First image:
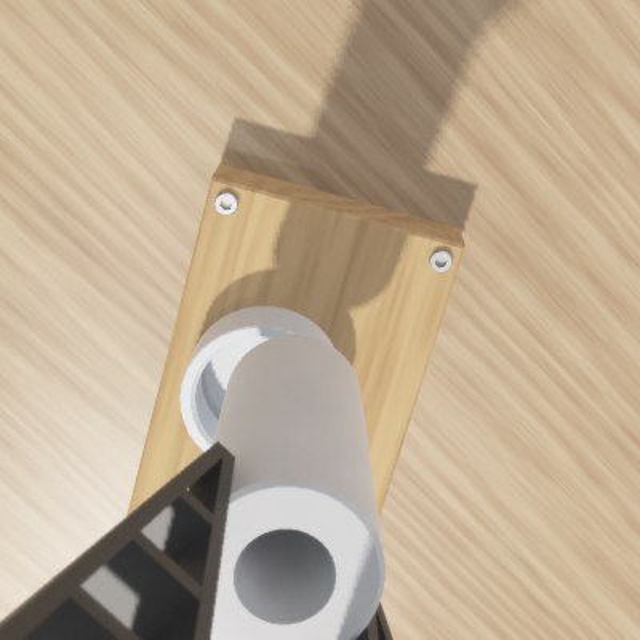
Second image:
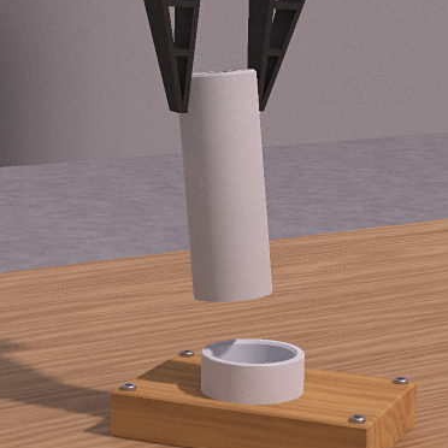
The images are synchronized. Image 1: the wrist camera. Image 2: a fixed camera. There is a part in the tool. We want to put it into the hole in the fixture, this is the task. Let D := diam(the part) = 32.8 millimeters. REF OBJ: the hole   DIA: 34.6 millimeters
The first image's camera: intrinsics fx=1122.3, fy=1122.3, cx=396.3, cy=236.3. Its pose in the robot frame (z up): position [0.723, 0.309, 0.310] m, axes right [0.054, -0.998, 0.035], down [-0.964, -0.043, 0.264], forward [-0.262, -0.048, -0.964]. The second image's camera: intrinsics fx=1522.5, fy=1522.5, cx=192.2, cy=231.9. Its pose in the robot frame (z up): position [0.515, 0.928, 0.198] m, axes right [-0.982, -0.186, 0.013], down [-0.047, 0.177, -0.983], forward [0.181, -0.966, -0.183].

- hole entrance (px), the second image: [252, 351]
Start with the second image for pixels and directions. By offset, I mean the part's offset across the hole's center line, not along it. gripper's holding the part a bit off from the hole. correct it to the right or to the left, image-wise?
to the right
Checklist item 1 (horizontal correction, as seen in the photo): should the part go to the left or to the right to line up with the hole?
Right
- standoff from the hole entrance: 21.4 mm
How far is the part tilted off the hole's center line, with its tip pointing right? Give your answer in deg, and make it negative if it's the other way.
5
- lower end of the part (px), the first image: [293, 400]
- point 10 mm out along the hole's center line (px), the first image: [257, 418]
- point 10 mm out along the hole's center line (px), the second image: [253, 327]
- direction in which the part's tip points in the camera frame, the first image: [-0.08, -0.17, 0.98]
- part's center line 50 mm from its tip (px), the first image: [289, 478]
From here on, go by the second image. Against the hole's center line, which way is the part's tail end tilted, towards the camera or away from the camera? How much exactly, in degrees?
away, 3°
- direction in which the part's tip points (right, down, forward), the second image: [0.08, 0.99, 0.13]
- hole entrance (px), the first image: [260, 402]
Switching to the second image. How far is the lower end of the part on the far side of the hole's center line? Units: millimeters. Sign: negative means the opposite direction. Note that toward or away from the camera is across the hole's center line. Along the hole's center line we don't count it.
10.8
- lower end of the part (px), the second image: [232, 294]
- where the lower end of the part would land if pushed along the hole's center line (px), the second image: [232, 344]
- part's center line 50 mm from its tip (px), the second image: [223, 174]
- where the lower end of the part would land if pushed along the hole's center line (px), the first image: [297, 367]
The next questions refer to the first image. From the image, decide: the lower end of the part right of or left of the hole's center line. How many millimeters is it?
right, 8.0 mm
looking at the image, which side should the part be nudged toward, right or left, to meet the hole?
left
